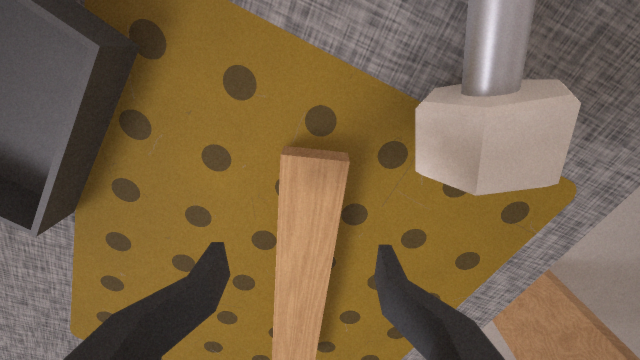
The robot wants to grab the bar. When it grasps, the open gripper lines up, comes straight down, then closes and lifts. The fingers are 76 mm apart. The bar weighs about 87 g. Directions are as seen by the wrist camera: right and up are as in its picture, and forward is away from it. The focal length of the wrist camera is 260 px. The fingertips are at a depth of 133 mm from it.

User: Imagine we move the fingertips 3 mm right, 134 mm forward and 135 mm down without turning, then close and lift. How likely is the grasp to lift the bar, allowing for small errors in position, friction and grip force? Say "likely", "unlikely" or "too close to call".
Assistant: unlikely

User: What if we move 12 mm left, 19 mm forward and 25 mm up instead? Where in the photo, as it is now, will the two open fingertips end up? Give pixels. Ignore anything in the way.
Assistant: [217, 206] and [348, 208]

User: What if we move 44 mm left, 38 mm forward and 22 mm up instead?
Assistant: [180, 208] and [296, 210]
